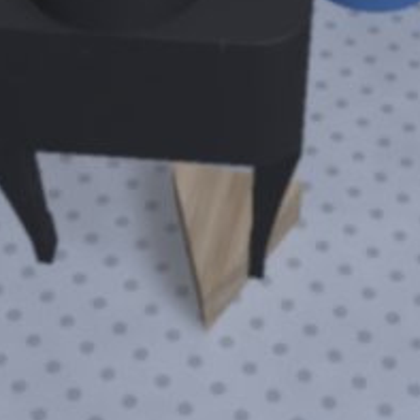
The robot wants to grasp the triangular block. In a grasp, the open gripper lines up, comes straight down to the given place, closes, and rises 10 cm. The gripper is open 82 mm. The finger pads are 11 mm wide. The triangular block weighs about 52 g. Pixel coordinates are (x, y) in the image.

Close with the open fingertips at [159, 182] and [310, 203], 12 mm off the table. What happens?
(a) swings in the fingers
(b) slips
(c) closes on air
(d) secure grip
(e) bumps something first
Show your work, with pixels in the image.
Way in: clear.
The fingers overlap it by 18 mm from their tips.
Width at the pads: 69 mm
Once gripped, the pads press on it head-on.
Weight: about 52 g
Center of mass: [226, 230], 27 mm horizontally from the middle of where it's gripped
The pads can hold that.
Answer: d
